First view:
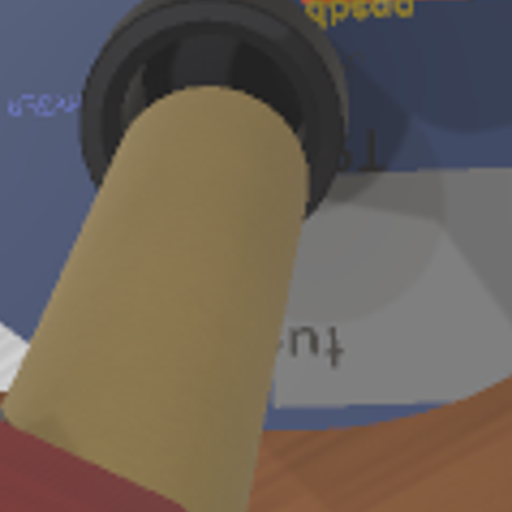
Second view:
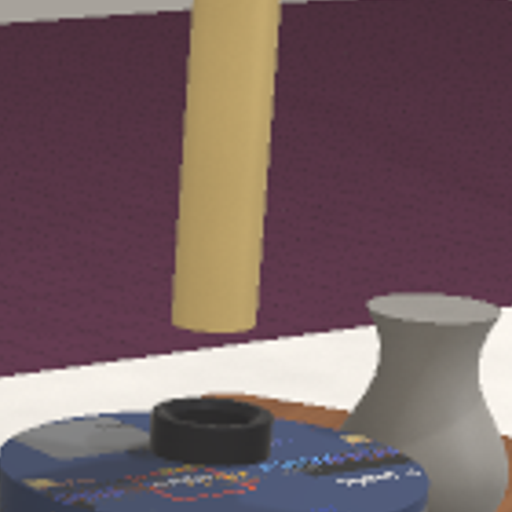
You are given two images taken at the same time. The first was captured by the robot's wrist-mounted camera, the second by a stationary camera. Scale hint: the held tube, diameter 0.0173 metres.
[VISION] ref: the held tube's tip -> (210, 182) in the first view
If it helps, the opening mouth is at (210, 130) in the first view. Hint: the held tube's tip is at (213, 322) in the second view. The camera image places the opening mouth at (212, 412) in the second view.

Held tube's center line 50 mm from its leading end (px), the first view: (144, 390)
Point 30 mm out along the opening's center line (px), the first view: (176, 225)
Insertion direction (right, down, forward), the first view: [0.10, -0.41, 0.91]
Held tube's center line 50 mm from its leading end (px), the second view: (230, 84)
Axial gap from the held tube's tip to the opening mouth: 1.98 cm
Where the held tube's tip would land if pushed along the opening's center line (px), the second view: (206, 413)
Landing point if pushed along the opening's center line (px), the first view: (230, 123)
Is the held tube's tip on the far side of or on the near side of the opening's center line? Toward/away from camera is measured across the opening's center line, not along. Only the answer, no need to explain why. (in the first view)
Near side
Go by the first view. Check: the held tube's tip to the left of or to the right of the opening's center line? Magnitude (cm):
Right, 0.16 cm
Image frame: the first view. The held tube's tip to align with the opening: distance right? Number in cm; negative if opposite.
-0.16
